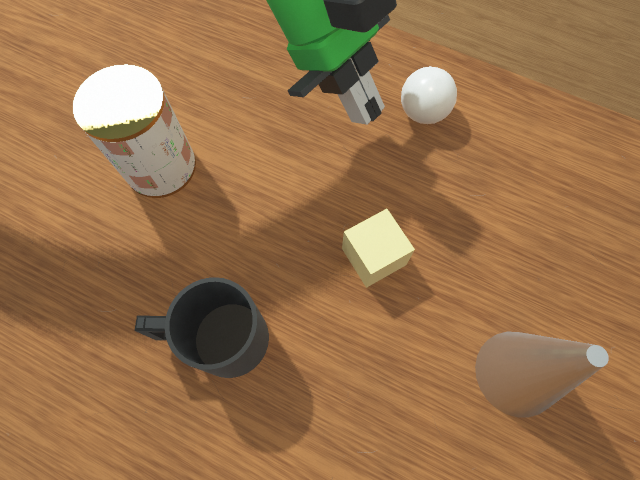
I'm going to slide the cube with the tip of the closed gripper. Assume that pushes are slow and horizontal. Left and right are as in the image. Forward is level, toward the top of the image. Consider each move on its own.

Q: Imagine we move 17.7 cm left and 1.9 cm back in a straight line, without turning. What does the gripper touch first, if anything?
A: The can

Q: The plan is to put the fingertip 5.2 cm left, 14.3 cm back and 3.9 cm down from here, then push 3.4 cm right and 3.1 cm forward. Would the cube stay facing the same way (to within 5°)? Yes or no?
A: No

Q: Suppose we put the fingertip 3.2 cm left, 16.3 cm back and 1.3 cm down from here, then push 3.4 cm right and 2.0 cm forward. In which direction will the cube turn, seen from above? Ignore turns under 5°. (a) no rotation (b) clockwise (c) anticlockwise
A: c

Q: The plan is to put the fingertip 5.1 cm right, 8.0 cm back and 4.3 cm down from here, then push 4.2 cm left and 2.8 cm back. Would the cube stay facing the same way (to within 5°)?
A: No

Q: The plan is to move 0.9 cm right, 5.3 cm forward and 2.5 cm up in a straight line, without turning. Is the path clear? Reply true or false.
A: true
